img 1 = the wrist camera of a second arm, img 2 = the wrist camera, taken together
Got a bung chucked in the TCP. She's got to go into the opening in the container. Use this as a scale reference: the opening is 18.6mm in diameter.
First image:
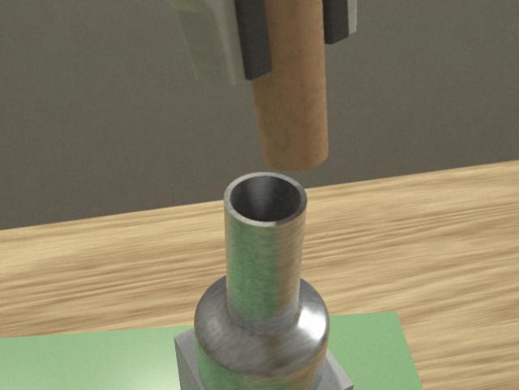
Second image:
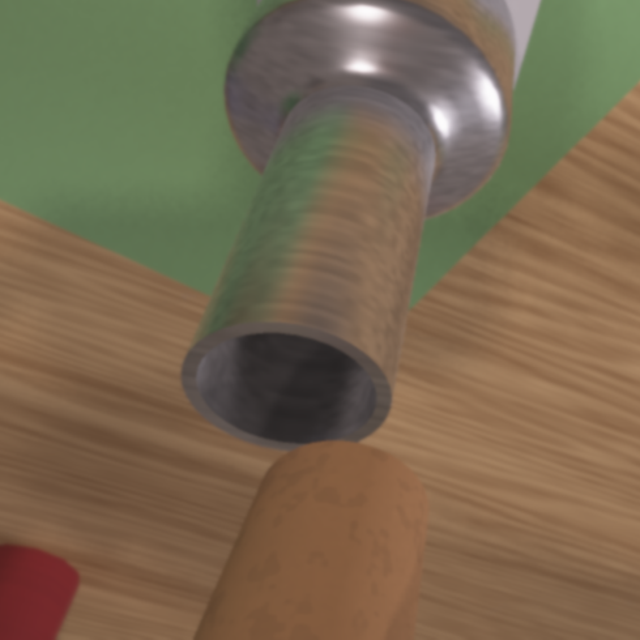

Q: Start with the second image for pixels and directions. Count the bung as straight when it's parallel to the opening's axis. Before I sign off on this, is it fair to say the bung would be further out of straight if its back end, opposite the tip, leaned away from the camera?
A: No

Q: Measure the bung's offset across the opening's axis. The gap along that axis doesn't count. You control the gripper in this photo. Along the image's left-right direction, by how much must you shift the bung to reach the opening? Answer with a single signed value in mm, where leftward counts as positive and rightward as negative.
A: +8.2 mm

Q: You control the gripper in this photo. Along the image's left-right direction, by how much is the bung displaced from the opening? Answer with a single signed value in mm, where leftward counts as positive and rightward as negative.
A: -8.2 mm
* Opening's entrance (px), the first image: (265, 197)
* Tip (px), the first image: (295, 155)
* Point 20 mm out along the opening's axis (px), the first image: (267, 133)
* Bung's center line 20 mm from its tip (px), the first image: (287, 79)
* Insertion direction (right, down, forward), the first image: [-0.02, 0.77, 0.64]
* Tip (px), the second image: (344, 505)
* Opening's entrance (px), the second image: (287, 391)
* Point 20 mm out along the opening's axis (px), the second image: (230, 583)
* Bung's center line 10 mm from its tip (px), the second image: (319, 598)
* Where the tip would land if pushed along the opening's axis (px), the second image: (364, 406)
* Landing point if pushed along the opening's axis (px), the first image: (293, 189)
